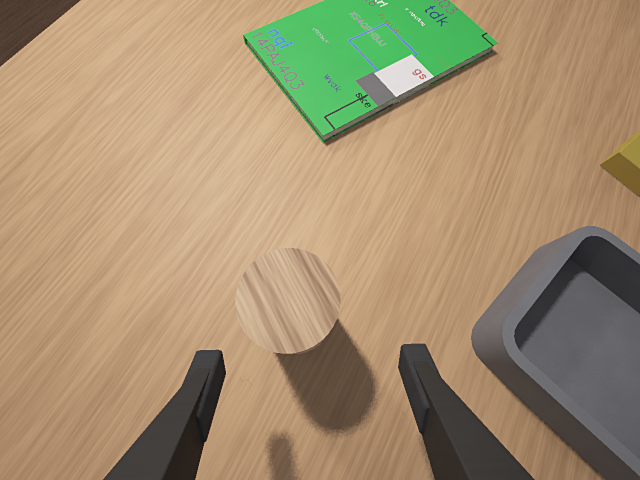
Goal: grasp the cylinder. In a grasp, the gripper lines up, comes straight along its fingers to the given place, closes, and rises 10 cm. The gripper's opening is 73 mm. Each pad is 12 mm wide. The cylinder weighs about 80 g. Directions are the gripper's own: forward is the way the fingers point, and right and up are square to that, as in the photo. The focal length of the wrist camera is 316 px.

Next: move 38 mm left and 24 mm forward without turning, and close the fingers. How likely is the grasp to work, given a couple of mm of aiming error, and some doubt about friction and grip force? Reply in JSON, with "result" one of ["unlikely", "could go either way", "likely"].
{"result": "unlikely"}

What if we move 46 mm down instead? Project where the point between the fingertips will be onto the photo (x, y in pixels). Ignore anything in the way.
(314, 430)

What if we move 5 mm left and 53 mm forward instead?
(302, 288)

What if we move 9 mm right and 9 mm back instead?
(334, 376)

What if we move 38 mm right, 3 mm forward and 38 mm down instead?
(392, 412)

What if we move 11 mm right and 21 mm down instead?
(338, 393)

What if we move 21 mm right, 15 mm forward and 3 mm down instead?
(358, 338)

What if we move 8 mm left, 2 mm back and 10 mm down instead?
(294, 380)

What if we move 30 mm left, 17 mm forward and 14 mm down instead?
(250, 355)
